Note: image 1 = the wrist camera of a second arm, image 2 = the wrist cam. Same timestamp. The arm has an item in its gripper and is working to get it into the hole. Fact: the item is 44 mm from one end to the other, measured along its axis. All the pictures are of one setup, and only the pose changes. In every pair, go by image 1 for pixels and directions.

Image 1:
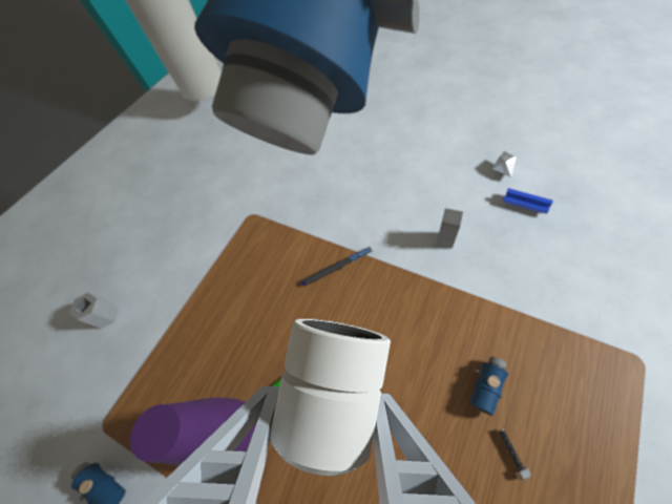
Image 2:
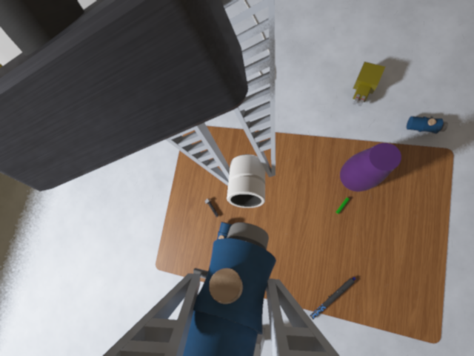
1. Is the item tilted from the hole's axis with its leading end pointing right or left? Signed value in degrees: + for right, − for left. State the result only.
-6.8

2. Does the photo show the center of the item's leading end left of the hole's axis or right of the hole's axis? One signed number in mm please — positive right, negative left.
-17.8

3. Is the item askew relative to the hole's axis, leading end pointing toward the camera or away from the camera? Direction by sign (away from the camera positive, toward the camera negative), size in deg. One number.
12.1

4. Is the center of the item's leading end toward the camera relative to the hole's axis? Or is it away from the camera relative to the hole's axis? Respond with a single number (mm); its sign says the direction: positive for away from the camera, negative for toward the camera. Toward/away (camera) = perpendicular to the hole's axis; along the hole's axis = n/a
-25.6
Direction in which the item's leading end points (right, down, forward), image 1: [-0.32, 0.94, 0.10]

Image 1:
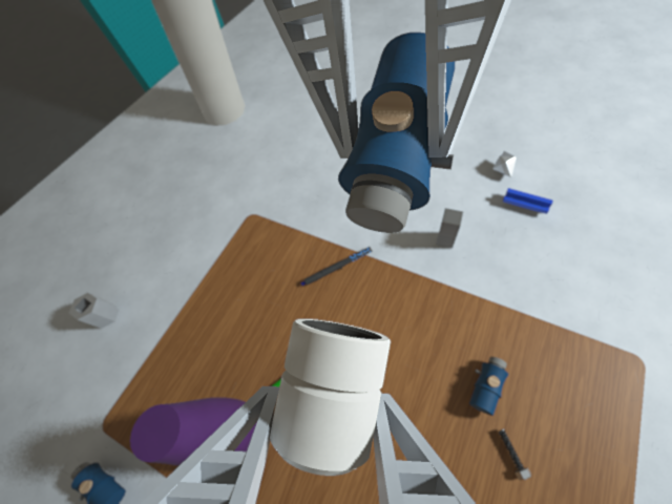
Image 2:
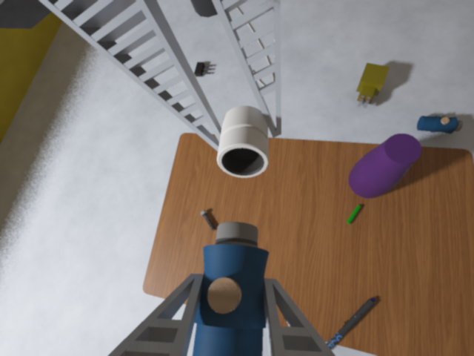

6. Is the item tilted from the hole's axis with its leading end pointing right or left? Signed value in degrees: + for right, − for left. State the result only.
-4.5

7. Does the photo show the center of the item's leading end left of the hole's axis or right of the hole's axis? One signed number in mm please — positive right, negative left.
2.5

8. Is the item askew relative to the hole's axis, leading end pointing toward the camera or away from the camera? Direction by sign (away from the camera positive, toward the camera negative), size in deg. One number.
-8.6

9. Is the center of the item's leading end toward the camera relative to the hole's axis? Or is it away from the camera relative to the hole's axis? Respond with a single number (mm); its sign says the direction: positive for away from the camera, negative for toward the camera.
5.2
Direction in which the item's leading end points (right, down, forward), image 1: [-0.27, 0.93, -0.24]
